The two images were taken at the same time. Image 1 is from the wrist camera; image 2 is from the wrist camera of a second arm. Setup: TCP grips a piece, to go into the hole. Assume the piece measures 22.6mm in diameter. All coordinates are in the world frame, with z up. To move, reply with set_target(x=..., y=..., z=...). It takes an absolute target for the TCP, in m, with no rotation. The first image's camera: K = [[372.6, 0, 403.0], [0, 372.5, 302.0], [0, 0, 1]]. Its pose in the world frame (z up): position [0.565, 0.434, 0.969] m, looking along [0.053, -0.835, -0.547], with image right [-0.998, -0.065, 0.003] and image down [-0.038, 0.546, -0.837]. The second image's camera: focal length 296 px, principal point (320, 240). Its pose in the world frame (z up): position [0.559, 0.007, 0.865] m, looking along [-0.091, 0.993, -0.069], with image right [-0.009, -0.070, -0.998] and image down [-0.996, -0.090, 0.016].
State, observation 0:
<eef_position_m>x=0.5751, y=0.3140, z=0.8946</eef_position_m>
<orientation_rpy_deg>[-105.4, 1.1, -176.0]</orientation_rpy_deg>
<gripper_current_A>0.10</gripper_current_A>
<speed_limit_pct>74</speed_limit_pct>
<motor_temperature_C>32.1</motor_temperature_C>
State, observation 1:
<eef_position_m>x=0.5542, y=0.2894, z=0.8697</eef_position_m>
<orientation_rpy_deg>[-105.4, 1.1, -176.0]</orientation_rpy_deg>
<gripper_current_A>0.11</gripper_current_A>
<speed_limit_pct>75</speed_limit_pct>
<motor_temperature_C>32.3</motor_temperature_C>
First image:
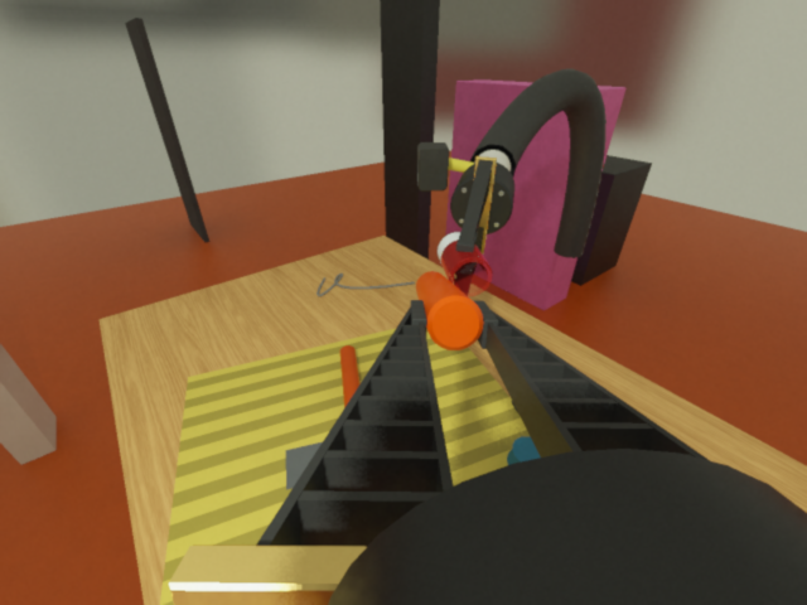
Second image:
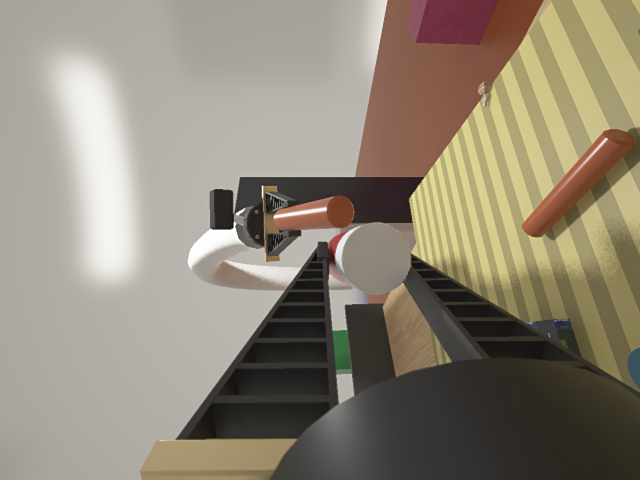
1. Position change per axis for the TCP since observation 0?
x=-0.0209, y=-0.0246, z=-0.0249

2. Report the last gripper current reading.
0.11 A
